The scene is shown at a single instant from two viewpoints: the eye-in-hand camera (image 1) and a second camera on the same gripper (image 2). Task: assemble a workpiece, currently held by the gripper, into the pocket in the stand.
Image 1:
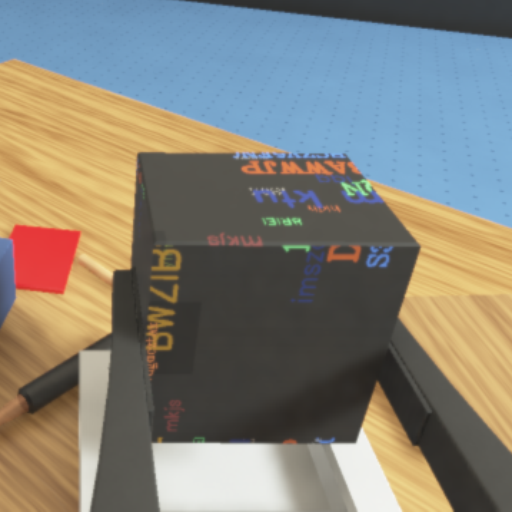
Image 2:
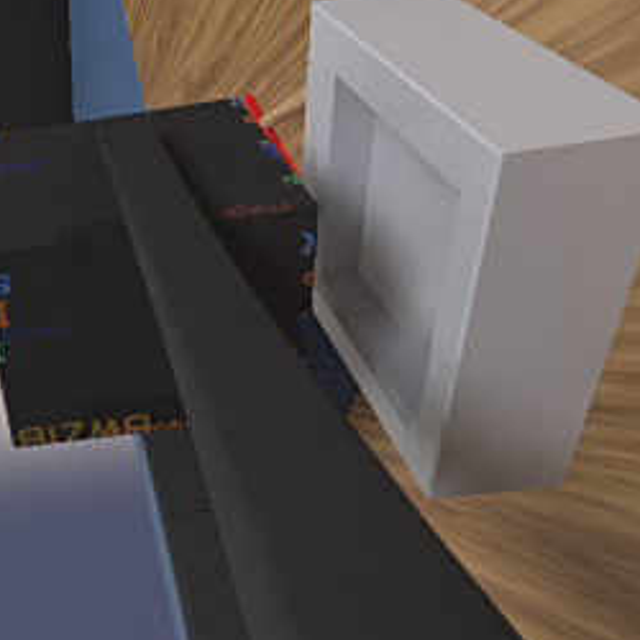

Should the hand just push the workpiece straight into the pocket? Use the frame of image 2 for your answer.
Yes. It's lined up and straight, so slide it straight in.
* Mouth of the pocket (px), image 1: (218, 432)
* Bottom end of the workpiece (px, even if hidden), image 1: (229, 381)
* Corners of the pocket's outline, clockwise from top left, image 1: (113, 372), (295, 372), (349, 507), (121, 506)
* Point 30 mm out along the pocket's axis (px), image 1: (234, 338)
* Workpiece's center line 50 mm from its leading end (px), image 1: (261, 194)
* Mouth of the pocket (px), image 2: (367, 244)
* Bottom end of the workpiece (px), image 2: (270, 250)
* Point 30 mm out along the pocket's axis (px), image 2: (193, 268)
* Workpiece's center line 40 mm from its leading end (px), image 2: (46, 281)
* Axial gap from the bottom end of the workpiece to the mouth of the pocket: 16.2 mm
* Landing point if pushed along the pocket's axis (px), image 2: (365, 237)
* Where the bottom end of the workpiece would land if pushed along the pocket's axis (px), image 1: (221, 429)

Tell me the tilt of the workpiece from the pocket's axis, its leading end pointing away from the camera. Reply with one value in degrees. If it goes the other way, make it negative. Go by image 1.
0

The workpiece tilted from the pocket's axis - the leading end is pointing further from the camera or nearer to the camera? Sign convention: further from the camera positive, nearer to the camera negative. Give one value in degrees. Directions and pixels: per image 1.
0
